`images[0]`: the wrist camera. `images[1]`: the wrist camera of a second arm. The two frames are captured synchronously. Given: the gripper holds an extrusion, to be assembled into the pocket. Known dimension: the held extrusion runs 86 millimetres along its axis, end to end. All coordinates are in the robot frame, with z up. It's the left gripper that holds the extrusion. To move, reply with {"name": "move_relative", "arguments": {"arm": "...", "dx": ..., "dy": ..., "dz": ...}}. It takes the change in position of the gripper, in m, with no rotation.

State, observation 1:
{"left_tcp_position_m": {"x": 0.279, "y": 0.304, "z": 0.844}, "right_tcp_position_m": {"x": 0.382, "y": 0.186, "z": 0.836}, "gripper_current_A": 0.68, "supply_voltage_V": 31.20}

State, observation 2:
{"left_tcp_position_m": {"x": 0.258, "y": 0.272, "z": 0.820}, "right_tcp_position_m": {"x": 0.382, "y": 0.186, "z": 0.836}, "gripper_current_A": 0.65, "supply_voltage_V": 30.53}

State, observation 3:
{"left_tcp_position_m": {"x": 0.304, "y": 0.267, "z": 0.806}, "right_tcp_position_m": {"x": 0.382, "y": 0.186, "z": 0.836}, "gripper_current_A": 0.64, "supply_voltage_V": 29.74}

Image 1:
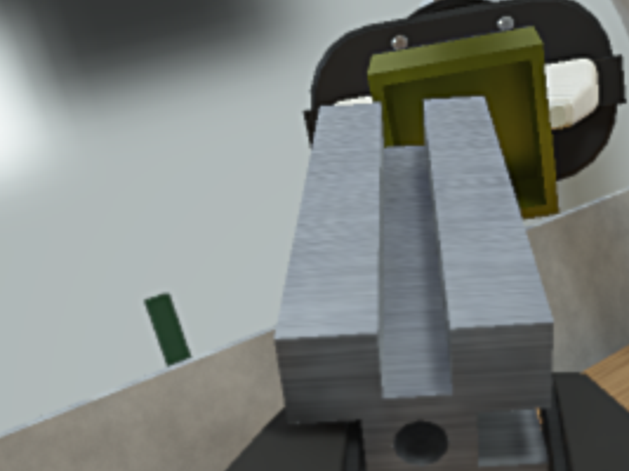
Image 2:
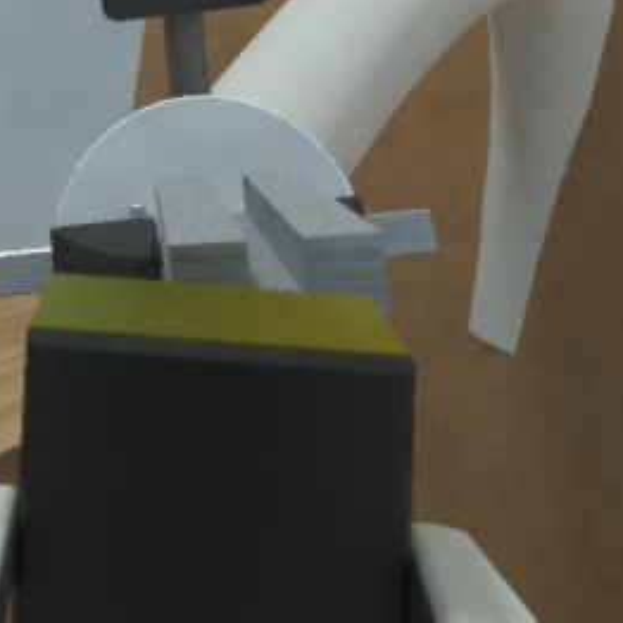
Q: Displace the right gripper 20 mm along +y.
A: {"name": "move_relative", "arguments": {"arm": "right", "dx": 0.000, "dy": 0.020, "dz": 0.000}}

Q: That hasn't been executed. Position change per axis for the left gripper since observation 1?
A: {"x": 0.025, "y": -0.037, "z": -0.038}
